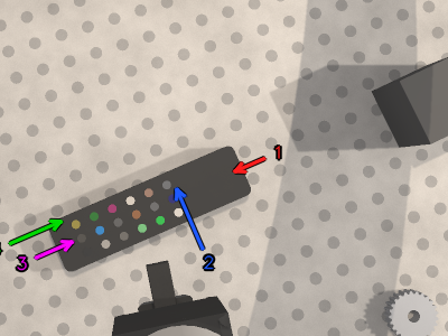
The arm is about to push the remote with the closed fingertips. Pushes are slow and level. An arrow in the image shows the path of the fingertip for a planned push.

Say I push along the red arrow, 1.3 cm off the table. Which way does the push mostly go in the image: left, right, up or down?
left

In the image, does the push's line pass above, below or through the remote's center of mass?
Through it

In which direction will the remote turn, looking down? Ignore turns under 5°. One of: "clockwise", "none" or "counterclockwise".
none
